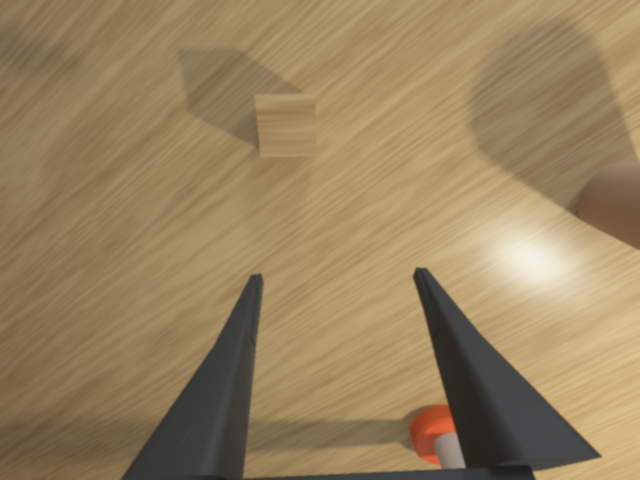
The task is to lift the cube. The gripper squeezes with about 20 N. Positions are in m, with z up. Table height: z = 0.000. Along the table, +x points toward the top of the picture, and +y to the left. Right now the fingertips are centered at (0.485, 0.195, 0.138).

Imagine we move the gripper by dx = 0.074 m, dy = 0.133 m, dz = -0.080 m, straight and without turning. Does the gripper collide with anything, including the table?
No.

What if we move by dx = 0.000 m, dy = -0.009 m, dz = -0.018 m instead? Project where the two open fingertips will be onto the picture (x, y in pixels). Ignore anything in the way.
(284, 262) and (419, 256)

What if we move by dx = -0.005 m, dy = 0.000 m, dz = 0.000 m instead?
(263, 287) and (413, 281)

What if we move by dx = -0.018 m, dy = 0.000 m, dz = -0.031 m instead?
(273, 279) and (394, 274)

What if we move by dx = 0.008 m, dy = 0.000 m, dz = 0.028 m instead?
(249, 292) and (439, 285)
